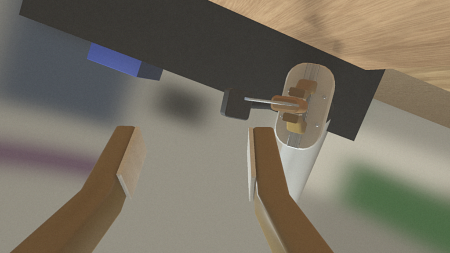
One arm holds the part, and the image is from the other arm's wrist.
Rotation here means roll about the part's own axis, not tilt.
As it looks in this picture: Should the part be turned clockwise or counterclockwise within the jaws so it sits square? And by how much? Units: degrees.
6 deg clockwise
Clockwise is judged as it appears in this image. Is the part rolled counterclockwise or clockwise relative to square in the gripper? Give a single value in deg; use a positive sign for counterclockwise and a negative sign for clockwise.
6
